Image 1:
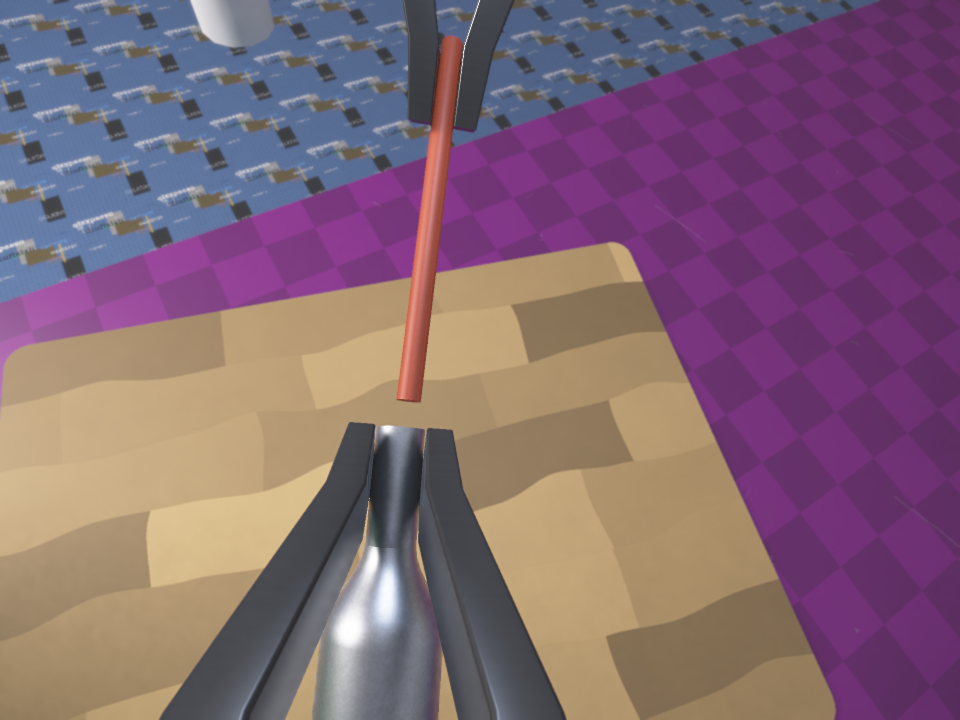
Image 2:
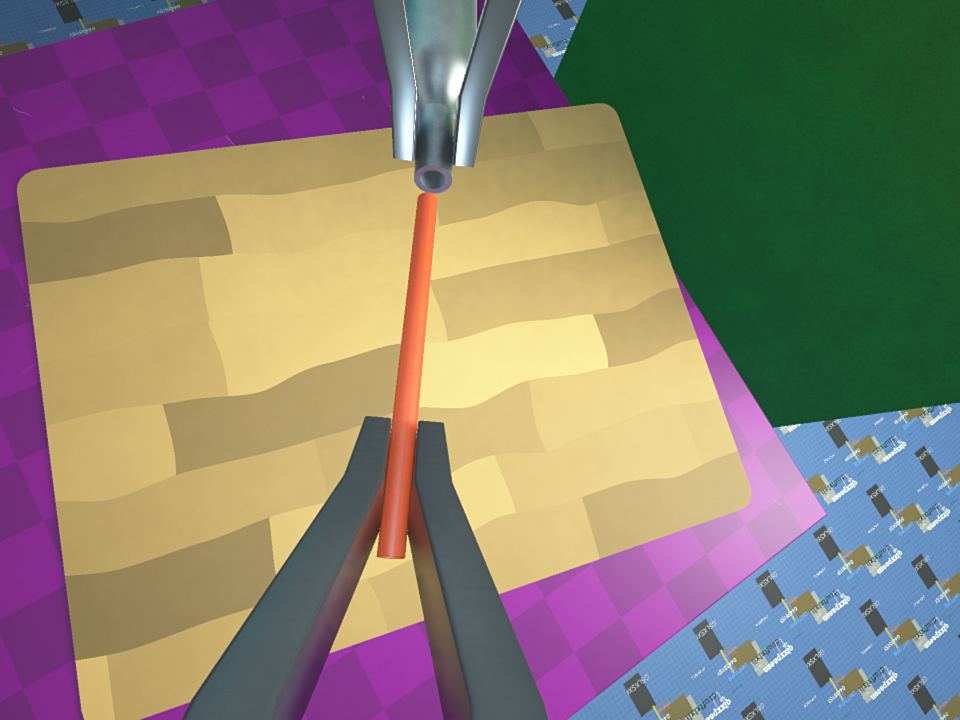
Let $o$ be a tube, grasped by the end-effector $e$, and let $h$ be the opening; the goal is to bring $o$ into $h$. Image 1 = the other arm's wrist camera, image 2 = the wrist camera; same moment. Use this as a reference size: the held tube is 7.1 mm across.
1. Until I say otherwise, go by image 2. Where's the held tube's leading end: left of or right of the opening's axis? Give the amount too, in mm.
2 mm left
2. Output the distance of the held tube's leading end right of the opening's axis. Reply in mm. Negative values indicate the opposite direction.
-2
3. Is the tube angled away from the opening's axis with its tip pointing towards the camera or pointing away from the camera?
Away
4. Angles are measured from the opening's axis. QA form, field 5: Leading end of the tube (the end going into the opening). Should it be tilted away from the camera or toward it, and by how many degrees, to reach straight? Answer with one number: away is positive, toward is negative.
-2°
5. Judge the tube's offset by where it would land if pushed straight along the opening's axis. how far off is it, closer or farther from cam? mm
farther, 1 mm
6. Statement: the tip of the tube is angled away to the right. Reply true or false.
true
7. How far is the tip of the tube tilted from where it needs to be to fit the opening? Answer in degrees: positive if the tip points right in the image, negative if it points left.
+2°
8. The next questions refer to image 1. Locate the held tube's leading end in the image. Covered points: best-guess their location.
[408, 400]
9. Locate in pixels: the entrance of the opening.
[400, 428]
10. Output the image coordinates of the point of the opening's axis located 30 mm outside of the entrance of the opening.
[409, 325]
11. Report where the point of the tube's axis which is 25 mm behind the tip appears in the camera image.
[418, 317]
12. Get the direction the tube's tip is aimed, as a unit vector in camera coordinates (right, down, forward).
[-0.10, 0.98, -0.18]
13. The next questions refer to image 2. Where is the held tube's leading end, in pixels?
[427, 199]
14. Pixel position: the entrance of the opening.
[433, 179]
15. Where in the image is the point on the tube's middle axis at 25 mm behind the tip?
[421, 256]
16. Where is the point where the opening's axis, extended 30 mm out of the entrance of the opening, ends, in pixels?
[429, 248]
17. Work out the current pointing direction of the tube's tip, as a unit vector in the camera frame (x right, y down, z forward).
[0.03, -0.89, 0.46]
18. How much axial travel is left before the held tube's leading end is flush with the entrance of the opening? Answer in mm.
8 mm
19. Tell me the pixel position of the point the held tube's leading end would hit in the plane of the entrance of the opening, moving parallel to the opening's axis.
[428, 182]
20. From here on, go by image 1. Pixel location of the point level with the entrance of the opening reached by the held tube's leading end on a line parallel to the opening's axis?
[406, 429]
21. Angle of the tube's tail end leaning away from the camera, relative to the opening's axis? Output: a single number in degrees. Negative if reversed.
-2
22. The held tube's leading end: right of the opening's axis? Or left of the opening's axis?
Right
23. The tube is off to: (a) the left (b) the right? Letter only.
b
